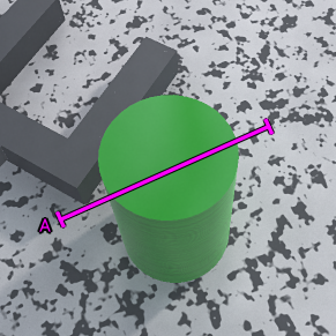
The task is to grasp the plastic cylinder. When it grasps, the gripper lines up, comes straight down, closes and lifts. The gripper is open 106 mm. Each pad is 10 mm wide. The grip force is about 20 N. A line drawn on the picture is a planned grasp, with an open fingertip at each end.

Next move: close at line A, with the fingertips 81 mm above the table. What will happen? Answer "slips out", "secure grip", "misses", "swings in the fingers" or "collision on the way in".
secure grip
